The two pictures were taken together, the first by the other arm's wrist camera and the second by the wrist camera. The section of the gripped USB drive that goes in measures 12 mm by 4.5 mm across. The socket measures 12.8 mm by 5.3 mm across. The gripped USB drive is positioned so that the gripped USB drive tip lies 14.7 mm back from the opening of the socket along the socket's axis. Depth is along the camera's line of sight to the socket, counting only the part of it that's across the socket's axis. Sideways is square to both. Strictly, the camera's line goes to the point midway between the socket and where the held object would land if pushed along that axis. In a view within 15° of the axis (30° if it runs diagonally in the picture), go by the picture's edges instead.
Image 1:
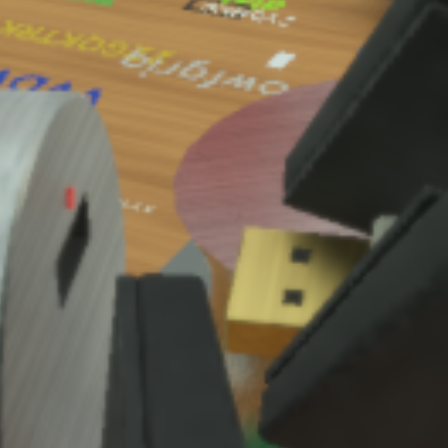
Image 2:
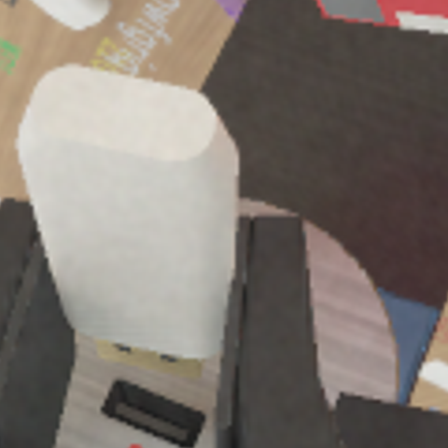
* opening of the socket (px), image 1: (73, 249)
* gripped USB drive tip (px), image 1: (235, 288)
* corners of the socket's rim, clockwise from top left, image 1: (86, 188), (90, 236), (60, 313), (54, 263)
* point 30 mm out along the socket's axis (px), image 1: (404, 261)
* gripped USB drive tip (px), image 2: (153, 352)
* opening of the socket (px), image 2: (153, 414)
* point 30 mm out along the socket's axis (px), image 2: (126, 338)
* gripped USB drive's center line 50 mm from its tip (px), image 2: (125, 138)
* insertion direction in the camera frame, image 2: [-0.10, 0.54, 0.84]
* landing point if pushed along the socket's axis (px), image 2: (163, 387)
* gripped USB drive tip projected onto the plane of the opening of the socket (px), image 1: (77, 281)

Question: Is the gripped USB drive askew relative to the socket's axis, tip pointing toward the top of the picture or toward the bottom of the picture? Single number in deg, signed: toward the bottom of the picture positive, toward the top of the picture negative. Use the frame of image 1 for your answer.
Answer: -3

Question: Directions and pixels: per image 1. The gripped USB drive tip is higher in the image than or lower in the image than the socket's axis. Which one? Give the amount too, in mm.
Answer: lower, 3.0 mm

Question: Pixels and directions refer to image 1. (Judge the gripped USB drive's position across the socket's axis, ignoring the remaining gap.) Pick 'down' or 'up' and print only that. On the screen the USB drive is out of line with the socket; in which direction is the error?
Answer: down

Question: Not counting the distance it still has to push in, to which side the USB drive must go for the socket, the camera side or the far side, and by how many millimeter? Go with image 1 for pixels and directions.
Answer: To the camera side, 2.2 mm.

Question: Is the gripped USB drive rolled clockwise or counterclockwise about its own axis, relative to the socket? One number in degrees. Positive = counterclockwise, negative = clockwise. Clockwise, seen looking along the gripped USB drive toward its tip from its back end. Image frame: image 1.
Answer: 11

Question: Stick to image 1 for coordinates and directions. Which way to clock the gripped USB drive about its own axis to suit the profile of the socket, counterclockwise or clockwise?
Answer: clockwise

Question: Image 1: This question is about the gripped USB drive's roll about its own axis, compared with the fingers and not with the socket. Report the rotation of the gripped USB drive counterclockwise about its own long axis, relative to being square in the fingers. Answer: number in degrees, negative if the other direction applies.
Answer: -8

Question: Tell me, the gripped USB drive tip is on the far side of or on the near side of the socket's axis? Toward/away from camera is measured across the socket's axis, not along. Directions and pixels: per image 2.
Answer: far side

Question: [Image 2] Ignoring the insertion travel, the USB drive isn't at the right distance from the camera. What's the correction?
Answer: Bring it closer to the camera.

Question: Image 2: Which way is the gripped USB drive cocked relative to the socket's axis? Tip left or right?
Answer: left

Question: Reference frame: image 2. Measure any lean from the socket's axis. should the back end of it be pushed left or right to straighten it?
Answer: left
